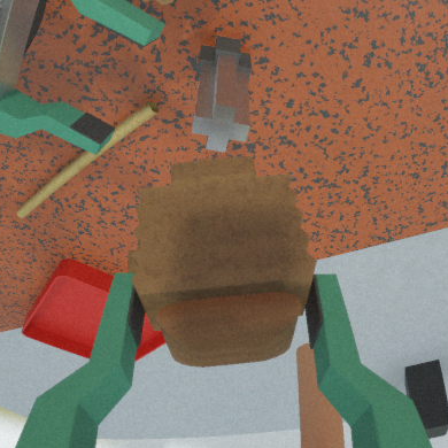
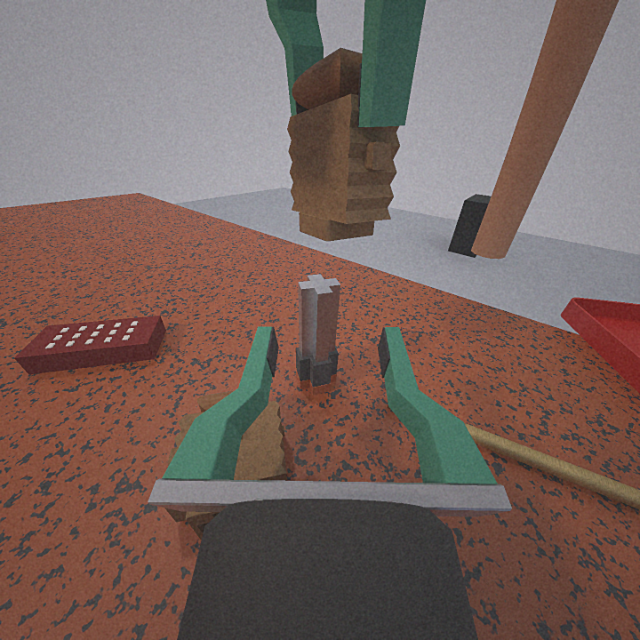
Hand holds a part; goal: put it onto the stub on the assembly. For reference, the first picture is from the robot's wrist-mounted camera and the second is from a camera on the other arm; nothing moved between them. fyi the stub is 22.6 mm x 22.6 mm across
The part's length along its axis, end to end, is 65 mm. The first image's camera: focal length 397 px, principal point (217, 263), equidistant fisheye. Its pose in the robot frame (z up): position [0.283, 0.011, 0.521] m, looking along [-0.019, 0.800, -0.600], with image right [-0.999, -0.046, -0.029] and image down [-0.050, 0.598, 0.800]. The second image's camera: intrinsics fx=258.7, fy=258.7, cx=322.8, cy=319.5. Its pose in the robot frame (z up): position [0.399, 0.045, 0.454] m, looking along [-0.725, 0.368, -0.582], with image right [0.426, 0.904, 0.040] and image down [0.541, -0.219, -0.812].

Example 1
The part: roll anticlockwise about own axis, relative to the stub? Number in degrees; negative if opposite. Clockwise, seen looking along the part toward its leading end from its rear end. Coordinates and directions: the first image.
14.1

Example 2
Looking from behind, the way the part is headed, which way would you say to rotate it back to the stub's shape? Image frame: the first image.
Clockwise.

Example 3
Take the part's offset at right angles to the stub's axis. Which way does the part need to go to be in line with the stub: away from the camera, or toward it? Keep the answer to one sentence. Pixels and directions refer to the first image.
It needs to go toward the camera.

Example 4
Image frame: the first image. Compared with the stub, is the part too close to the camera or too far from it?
Too far

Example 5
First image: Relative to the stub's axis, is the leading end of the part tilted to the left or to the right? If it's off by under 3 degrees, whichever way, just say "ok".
Left

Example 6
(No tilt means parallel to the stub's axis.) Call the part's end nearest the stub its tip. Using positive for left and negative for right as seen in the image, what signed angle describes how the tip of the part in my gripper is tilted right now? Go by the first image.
6.4°

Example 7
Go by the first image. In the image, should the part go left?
No

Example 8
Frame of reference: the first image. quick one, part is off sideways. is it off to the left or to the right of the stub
to the left
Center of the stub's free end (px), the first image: (220, 129)
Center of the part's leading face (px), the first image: (214, 188)
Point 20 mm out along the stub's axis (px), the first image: (219, 159)
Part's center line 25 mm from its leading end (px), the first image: (220, 241)
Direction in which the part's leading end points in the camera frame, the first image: [-0.08, -0.81, 0.58]
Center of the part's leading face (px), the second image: (335, 233)
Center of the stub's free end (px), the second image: (319, 283)
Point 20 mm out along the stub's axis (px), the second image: (320, 249)
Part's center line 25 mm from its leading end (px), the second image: (336, 177)
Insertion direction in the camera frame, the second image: [-0.04, 0.81, 0.58]
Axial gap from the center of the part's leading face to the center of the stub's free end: 27.8 mm
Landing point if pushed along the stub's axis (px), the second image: (332, 282)
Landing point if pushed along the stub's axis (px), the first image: (216, 143)

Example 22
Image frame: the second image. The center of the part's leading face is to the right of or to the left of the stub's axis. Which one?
Right

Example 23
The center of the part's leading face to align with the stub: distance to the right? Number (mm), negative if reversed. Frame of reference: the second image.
-7.2

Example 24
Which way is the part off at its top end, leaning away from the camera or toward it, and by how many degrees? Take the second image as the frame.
Away from the camera, 6.1°

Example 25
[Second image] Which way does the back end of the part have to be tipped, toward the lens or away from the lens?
Toward the lens
